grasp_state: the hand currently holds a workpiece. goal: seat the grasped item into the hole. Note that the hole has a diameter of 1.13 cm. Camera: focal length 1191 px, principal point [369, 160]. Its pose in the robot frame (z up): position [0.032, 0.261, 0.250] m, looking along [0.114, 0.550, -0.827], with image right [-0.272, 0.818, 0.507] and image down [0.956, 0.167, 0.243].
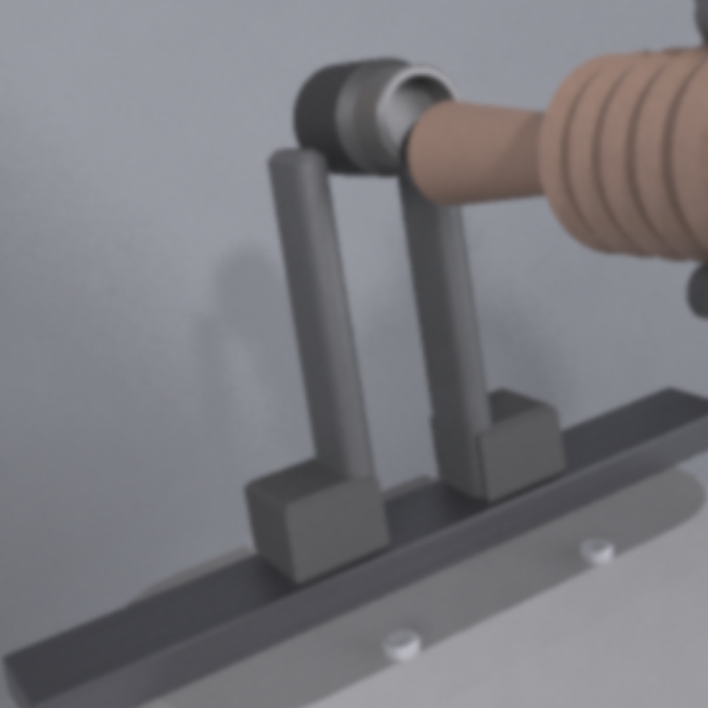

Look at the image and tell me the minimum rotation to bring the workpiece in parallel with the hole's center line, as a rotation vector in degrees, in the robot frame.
[0, 0, 0]
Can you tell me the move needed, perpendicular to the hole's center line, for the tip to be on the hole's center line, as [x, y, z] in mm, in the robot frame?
[-4.7, -1.4, -1.2]
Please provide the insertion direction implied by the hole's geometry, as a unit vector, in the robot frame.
[0.23, 0.07, -0.97]
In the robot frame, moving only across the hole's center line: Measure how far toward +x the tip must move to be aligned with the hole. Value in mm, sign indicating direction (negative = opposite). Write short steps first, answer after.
Move toward the bottom of the picture ≈ -5.0 mm, along [0.95, 0.20, 0.24]
Move away from the viewer ≈ -0.4 mm, along [-0.21, 0.98, 0.02]
x: -5.0 × 0.95 + -0.4 × -0.21 = -4.7 mm
Final answer: -4.7
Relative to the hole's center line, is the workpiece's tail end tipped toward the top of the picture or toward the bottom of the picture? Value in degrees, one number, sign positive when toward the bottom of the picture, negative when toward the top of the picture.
0
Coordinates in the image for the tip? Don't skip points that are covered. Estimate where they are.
[429, 153]
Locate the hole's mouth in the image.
[423, 116]
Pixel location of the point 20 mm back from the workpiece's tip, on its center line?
[521, 153]
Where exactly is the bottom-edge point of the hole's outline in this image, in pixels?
[423, 158]
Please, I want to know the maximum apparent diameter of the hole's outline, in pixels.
85
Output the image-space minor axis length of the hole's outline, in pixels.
71
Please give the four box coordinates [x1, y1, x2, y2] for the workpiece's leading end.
[399, 118, 458, 188]
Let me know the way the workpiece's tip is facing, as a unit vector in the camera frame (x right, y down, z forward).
[-0.50, -0.01, 0.87]
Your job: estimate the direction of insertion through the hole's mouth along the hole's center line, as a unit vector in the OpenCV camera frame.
[-0.50, -0.01, 0.87]
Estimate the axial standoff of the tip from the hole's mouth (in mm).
0.7
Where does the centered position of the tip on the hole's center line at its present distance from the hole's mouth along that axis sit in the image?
[426, 115]
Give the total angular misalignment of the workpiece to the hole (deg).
0
